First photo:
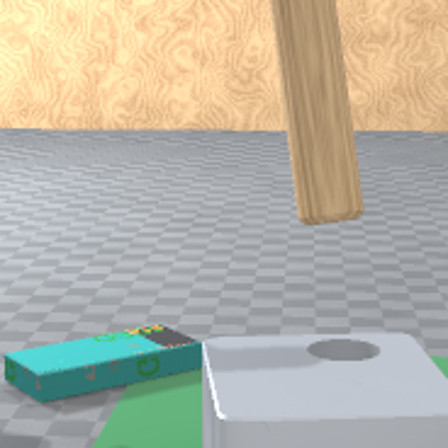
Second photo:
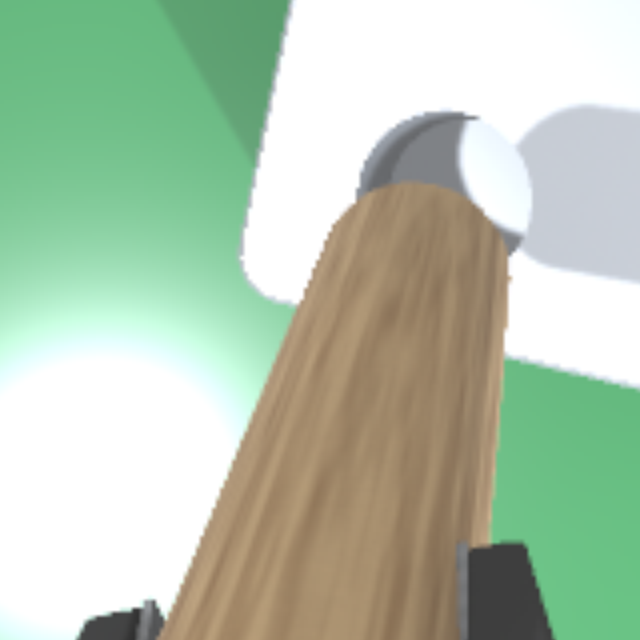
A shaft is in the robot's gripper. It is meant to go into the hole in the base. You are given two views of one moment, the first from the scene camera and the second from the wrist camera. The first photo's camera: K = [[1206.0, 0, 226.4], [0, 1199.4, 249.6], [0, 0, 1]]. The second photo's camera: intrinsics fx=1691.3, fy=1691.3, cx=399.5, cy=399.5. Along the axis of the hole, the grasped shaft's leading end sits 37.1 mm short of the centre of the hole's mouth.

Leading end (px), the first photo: [332, 222]
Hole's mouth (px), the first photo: [343, 349]
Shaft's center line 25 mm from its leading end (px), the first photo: [320, 137]
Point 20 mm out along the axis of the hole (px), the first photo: [344, 283]
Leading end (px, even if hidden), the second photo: [416, 269]
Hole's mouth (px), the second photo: [443, 200]
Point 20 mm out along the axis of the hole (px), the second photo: [422, 202]
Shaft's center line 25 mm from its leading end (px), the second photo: [393, 361]
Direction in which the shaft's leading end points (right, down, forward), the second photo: [0.09, -0.39, 0.92]
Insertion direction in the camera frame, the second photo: [0.14, -0.13, 0.98]
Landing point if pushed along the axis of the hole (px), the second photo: [456, 254]
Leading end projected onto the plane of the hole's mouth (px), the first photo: [329, 344]
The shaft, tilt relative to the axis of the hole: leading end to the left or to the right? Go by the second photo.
Left
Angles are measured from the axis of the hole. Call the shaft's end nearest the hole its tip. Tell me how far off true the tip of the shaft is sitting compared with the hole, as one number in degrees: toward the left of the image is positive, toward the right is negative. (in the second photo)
3°
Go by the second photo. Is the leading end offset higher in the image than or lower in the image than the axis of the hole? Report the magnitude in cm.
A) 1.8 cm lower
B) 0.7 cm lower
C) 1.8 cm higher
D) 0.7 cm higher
B
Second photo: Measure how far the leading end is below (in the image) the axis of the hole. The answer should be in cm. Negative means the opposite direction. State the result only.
0.7
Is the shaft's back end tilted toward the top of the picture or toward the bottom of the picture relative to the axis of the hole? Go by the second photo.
Down
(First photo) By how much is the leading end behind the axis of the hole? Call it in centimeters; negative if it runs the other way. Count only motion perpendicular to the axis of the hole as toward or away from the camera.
0.5
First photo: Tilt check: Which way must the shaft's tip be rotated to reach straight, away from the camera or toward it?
The tip must be rotated 14° away from the camera.
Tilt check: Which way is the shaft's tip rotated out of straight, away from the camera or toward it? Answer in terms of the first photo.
The tip is rotated 14° toward the camera.
